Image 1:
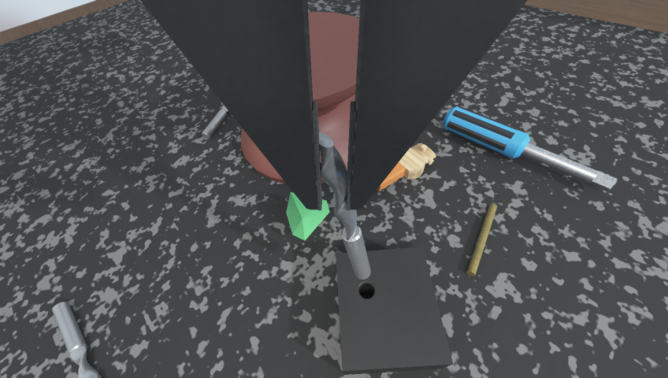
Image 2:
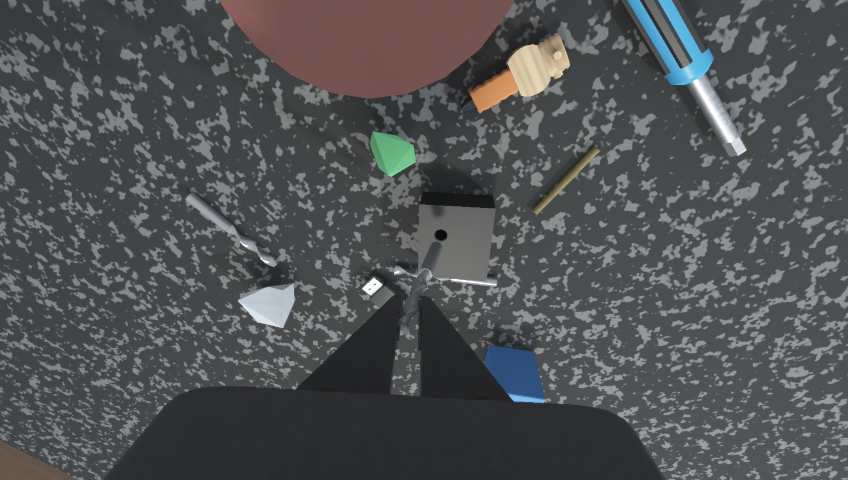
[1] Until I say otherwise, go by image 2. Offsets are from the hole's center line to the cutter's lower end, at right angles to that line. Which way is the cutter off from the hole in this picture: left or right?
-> left

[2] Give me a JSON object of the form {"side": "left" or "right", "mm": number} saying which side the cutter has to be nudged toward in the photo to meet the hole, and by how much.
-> {"side": "right", "mm": 1.7}

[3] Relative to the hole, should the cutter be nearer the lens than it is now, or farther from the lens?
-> Farther

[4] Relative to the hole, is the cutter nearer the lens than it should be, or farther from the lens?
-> Nearer

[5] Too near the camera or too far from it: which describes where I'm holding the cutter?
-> Too near the camera.

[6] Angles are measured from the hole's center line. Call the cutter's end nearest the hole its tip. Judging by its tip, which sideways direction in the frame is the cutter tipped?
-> Right

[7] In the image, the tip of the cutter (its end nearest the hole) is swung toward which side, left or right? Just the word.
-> right

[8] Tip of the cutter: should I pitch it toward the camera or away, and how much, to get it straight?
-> Toward, 3°

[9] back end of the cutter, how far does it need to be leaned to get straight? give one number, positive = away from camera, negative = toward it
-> +3°
